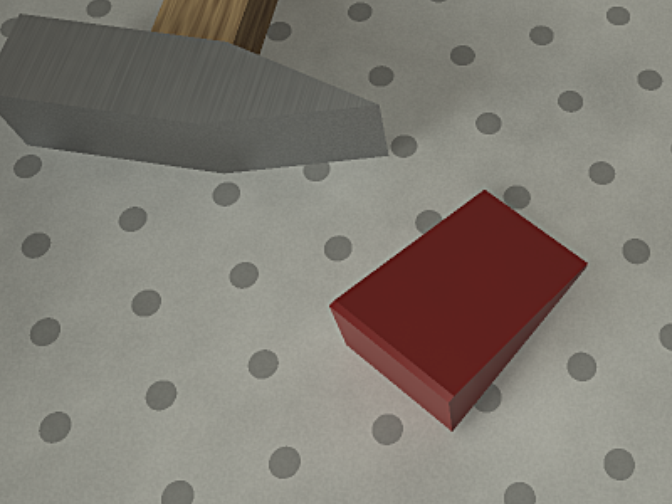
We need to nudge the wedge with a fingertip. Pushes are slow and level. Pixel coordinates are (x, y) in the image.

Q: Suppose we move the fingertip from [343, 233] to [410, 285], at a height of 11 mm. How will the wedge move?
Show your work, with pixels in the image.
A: In the image, it goes mostly right.
The center of mass is at [449, 314].
The push's line passes through the center of mass.
Pushing right, through the center of mass, slides it with almost no turn.
Answer: It slides along with almost no turn.
